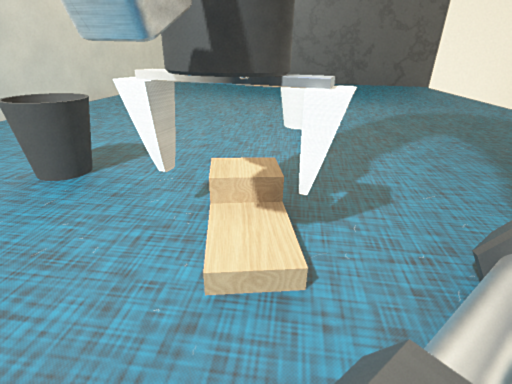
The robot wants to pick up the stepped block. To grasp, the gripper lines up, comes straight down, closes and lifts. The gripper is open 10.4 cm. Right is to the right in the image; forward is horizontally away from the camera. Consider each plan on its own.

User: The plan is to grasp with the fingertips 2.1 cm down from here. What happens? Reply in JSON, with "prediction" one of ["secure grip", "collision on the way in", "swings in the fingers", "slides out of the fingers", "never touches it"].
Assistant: {"prediction": "slides out of the fingers"}

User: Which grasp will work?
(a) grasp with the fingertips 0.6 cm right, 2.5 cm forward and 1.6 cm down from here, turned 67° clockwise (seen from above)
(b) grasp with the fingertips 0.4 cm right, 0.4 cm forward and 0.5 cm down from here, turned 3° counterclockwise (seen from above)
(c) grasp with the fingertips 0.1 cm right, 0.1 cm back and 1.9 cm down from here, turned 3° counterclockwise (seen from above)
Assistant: (a)

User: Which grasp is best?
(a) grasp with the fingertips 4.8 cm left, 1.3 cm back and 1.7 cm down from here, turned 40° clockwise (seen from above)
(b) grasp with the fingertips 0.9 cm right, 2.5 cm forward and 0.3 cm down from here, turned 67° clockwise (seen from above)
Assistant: (b)

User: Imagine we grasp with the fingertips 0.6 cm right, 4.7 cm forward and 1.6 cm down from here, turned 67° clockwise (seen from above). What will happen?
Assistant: It's held firmly, and lifts cleanly.

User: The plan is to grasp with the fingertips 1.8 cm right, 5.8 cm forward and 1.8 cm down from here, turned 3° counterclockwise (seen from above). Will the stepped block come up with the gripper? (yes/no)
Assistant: no

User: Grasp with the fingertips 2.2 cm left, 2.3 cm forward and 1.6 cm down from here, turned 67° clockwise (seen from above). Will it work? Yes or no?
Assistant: Yes

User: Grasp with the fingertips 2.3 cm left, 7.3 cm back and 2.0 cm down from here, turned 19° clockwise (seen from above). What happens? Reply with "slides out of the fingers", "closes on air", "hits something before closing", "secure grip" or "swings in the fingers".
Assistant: closes on air

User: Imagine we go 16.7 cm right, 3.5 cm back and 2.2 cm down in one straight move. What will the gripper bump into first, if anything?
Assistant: The stepped block

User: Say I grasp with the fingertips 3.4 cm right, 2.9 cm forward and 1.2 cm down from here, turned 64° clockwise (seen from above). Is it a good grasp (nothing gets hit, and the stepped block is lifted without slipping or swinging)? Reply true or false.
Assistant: true

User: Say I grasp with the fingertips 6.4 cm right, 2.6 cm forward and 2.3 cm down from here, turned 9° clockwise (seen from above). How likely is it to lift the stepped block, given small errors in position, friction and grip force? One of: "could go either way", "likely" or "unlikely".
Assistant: unlikely
